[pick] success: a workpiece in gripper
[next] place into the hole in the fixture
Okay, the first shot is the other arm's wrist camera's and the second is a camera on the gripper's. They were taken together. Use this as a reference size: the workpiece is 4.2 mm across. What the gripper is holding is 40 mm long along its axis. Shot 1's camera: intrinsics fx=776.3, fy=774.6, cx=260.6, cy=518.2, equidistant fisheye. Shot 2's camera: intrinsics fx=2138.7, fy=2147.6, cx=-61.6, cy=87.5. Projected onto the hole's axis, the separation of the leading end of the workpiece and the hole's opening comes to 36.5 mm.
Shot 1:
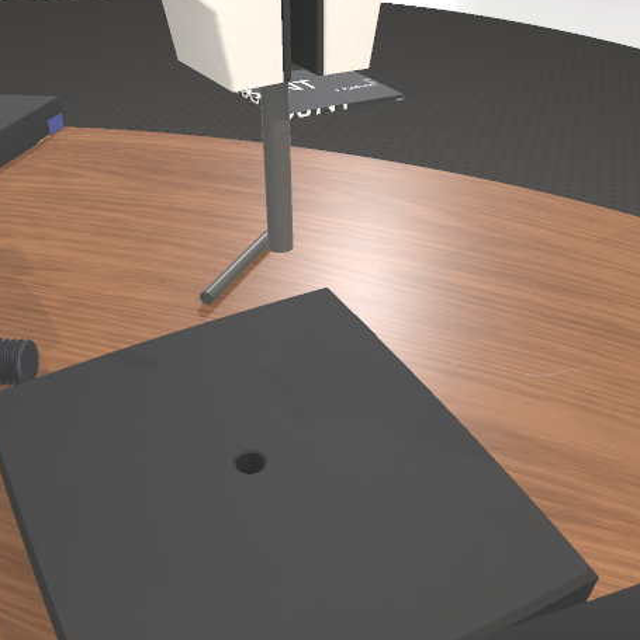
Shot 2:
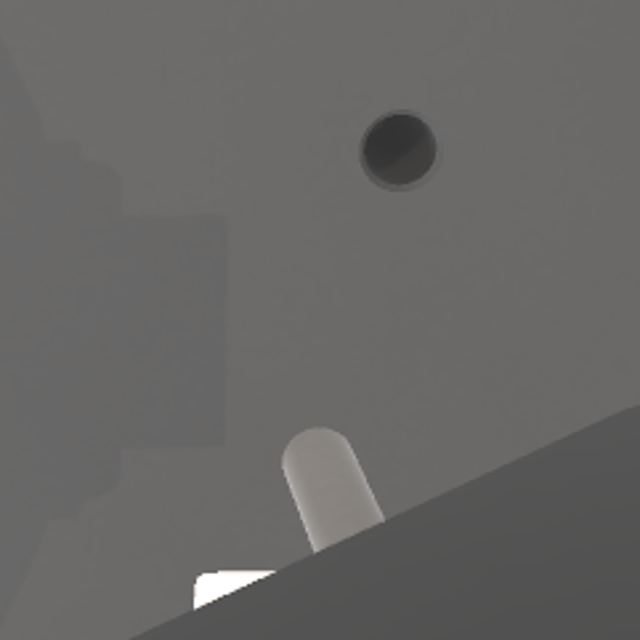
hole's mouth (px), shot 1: (249,461)
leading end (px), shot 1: (280,247)
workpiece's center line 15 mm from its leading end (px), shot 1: (277,165)
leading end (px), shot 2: (318,461)
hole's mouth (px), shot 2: (401,151)
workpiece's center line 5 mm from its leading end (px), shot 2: (333,497)
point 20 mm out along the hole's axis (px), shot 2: (466,220)
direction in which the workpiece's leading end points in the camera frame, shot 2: [0.00, -0.24, 0.97]
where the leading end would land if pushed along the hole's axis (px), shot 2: (233,283)
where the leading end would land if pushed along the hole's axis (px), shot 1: (283,407)
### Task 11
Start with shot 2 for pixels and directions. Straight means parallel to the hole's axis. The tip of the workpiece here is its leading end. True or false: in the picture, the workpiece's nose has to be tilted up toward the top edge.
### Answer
False
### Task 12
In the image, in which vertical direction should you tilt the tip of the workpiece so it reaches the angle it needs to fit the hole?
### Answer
Down
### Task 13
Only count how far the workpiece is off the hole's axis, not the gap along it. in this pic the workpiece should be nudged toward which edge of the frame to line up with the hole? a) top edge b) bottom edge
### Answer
a
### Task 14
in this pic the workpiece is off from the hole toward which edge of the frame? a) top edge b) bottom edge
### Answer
b
